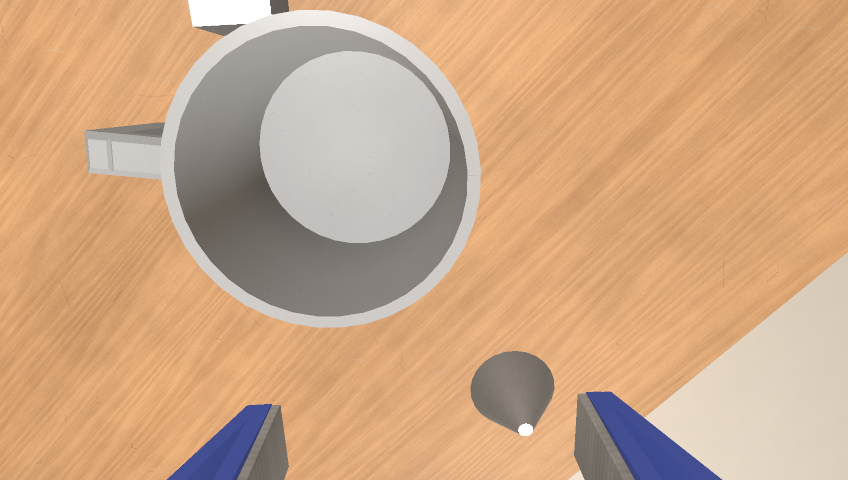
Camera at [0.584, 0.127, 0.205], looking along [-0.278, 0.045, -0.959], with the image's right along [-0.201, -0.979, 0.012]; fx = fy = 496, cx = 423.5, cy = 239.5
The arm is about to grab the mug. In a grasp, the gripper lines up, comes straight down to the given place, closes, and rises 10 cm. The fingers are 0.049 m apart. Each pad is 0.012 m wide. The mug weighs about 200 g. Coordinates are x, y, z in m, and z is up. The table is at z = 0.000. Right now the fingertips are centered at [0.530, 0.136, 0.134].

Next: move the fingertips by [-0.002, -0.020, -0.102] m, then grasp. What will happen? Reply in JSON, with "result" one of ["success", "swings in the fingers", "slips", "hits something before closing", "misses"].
{"result": "hits something before closing"}
